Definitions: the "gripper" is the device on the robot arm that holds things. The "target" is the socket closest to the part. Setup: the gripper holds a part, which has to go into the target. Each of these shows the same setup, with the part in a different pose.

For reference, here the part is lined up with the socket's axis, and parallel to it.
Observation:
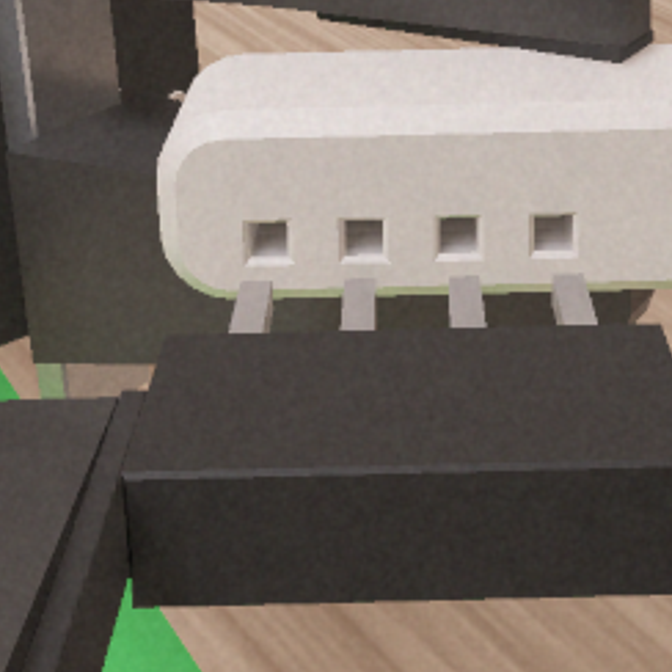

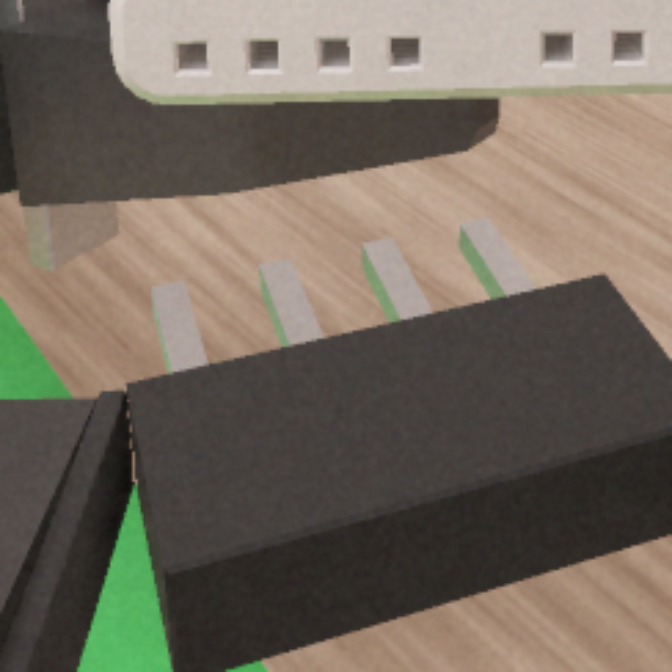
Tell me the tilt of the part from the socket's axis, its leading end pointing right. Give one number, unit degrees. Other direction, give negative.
-20
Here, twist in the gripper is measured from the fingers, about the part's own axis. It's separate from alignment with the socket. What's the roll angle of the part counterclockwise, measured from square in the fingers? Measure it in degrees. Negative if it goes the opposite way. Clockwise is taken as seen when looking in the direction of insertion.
-2
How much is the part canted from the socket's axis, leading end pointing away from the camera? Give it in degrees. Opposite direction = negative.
-6
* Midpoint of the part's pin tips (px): [326, 263]
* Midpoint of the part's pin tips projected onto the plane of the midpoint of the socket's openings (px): [349, 57]

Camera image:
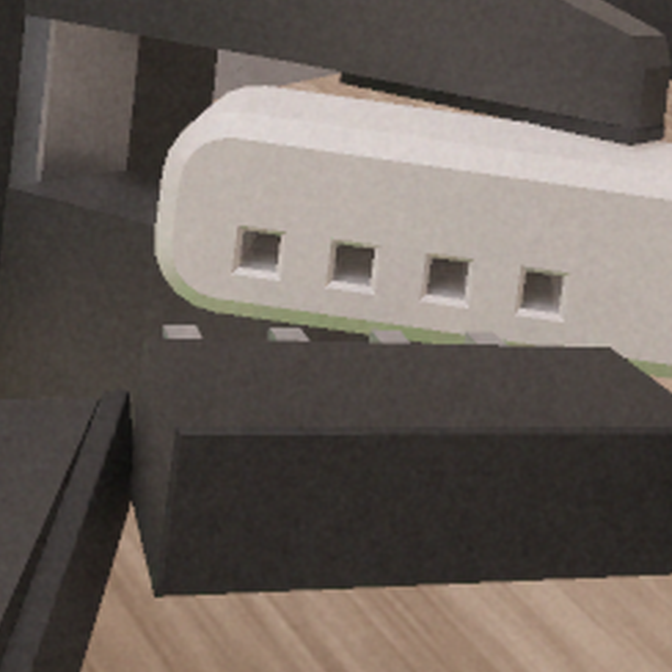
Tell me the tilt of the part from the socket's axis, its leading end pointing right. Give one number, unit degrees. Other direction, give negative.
-20
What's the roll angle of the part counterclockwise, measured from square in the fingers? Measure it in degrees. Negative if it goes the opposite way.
-9
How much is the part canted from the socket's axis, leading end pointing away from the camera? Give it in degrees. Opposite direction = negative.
4
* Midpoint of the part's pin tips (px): [333, 344]
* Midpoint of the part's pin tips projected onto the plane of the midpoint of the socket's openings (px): [343, 304]

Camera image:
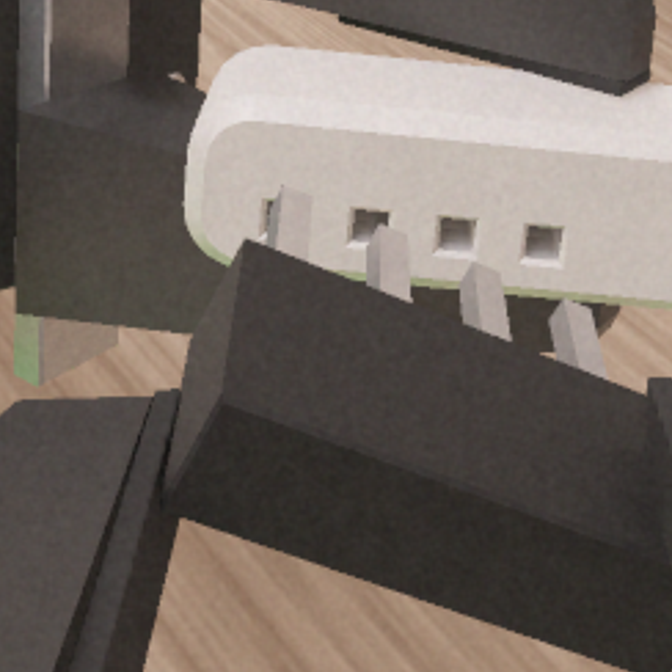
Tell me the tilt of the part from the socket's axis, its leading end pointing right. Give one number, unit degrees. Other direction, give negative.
-1
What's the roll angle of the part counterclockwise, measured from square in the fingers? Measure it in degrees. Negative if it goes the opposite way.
-28
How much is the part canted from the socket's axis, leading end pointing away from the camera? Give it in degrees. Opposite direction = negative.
-9
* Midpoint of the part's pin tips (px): [433, 260]
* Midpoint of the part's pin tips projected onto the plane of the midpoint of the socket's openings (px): [427, 167]

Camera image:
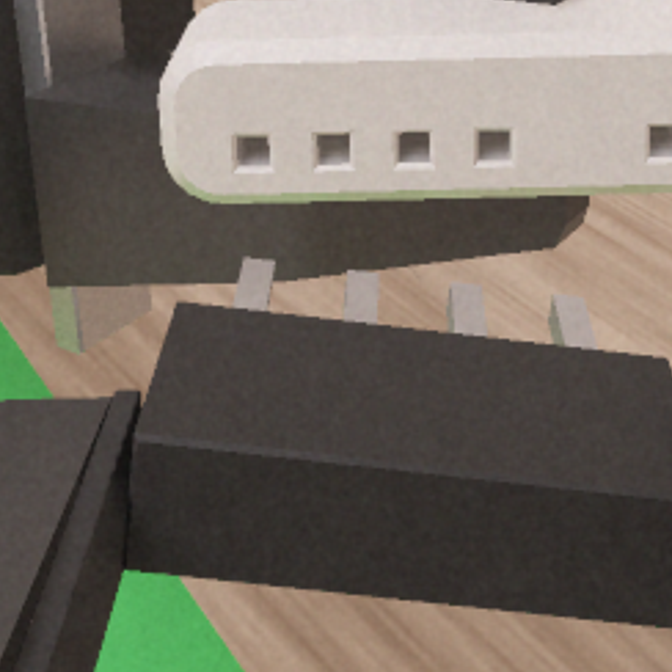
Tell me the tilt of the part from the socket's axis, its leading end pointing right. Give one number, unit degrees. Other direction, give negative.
0
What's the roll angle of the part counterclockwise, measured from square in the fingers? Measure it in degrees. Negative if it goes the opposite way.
-9
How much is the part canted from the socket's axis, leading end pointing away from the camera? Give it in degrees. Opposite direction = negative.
0
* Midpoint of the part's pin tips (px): [412, 291]
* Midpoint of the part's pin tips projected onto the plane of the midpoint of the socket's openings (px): [409, 145]

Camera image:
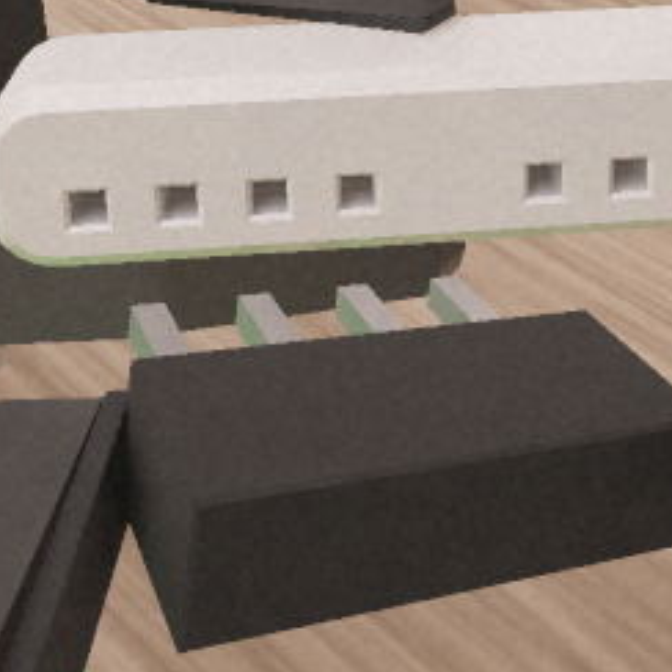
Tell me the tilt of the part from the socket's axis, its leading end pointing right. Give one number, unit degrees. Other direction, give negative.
-20
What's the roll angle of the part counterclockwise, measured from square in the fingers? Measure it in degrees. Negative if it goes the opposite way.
-9
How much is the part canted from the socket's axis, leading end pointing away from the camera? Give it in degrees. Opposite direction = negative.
2
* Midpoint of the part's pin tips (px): [302, 304]
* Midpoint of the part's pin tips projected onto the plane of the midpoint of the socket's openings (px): [299, 199]

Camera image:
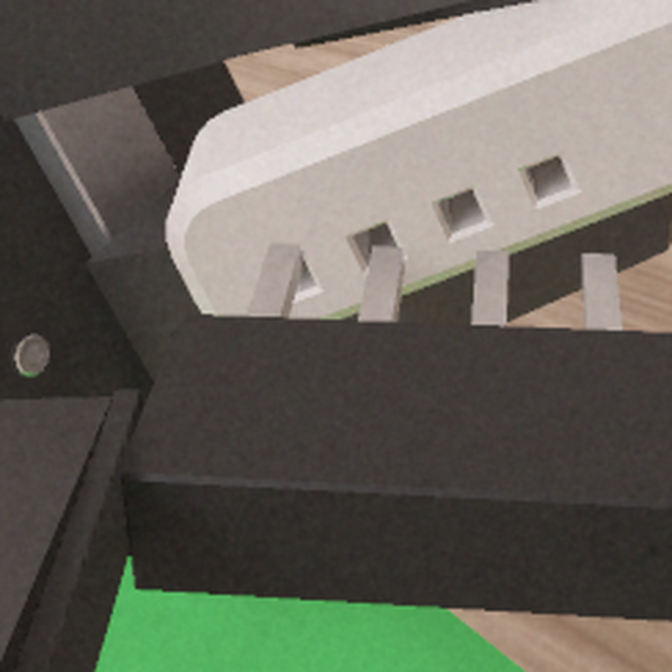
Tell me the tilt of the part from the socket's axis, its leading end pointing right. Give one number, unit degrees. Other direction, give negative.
7
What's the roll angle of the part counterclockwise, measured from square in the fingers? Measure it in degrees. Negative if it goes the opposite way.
0
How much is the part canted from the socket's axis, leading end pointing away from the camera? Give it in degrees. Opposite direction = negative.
-6
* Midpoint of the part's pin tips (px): [440, 261]
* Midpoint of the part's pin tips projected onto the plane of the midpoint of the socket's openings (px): [434, 193]

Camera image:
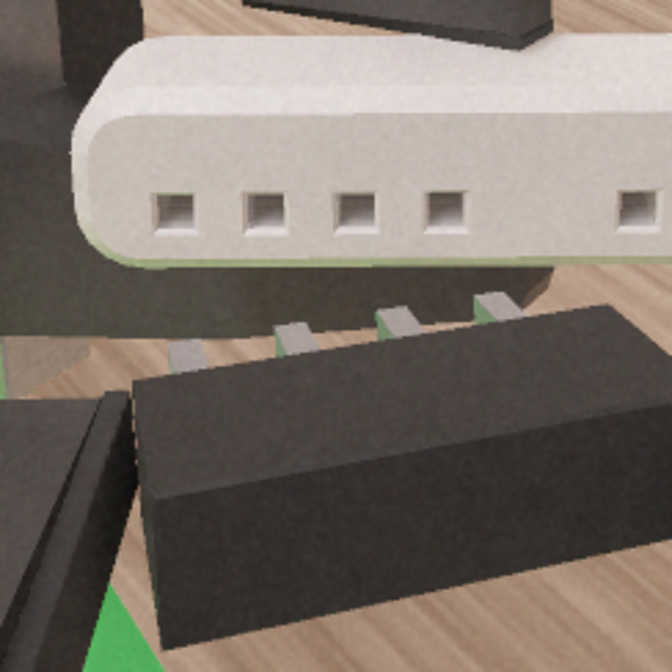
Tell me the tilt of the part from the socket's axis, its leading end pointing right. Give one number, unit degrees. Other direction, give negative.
-15
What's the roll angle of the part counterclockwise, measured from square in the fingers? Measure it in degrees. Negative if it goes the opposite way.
1
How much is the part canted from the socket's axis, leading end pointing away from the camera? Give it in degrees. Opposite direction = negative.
11
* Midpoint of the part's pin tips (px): [341, 331]
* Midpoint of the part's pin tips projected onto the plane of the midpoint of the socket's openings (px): [349, 236]
